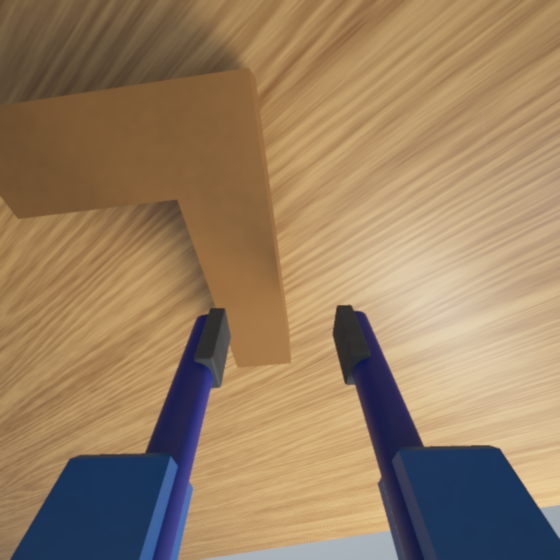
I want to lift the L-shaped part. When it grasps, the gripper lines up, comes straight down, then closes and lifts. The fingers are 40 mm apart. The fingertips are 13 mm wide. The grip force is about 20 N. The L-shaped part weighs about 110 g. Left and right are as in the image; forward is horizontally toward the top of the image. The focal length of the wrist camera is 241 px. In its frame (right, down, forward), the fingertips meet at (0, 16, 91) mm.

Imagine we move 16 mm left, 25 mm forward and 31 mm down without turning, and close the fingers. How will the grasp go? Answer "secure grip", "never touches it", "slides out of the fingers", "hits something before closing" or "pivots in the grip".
secure grip

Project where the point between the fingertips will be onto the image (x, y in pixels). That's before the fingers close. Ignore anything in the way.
(242, 227)

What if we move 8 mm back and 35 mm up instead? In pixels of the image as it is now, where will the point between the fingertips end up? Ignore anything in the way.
(282, 432)

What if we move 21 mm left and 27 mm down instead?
(235, 280)

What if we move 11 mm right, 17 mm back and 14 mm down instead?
(305, 325)
